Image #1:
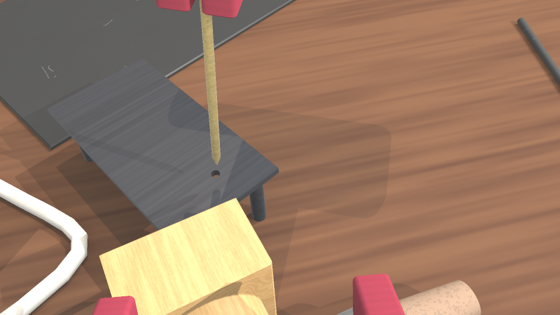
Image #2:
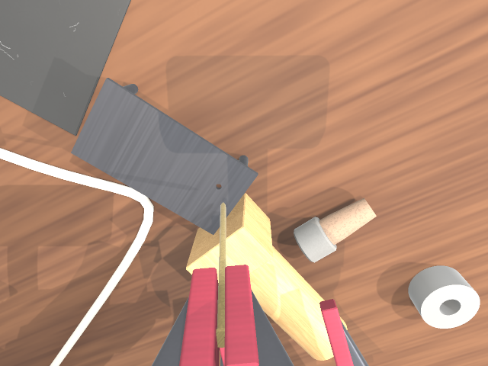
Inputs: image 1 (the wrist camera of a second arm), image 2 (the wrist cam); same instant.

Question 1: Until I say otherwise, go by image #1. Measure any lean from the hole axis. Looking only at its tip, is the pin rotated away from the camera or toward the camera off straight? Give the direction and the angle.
Away from the camera, 2°
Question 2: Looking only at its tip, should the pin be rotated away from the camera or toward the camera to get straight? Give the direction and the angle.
Toward the camera, 2°
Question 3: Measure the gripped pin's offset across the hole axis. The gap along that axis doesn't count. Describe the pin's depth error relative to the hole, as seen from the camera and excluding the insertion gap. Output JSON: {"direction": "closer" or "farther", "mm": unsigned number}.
{"direction": "closer", "mm": 4.5}
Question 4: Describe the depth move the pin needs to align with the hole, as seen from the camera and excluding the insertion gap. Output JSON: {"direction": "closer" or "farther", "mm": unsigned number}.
{"direction": "farther", "mm": 4.5}
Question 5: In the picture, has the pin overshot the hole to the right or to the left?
It has overshot to the right.
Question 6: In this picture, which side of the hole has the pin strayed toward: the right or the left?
It has strayed toward the right.
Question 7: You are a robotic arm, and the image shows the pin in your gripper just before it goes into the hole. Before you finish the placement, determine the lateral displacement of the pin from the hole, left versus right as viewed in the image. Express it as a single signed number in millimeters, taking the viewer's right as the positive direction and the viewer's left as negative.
+1.0 mm
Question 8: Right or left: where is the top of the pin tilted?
right
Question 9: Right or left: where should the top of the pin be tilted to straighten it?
left
